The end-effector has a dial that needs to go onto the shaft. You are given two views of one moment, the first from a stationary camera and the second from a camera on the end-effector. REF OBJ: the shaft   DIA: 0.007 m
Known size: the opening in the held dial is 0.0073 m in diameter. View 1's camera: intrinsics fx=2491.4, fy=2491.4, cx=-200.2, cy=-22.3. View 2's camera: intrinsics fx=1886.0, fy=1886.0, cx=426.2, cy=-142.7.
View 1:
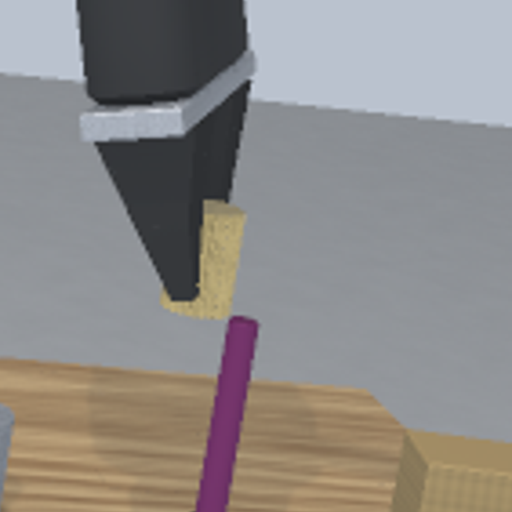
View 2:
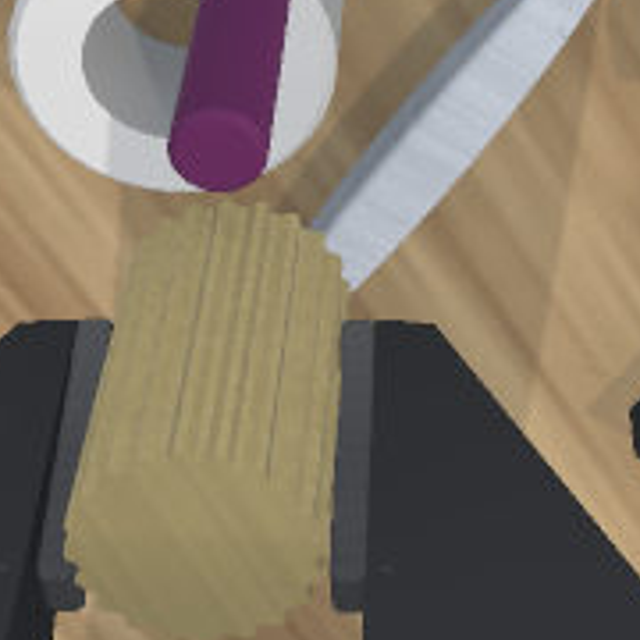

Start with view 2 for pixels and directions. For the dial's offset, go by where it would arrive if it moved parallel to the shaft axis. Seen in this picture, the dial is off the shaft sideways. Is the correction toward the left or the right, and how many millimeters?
Toward the left, 3.0 mm
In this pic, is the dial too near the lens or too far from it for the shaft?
Too far
